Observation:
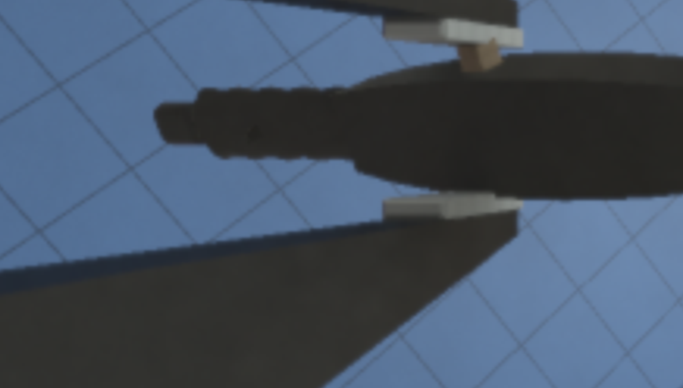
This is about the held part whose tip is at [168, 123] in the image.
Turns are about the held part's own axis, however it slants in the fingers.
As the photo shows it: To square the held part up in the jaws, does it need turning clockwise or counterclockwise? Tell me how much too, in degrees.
clockwise, 21°
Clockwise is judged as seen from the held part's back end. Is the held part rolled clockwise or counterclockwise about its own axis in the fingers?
counterclockwise
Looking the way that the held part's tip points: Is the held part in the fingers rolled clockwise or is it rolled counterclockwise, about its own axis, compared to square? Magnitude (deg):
counterclockwise, 21°
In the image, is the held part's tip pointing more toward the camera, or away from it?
away
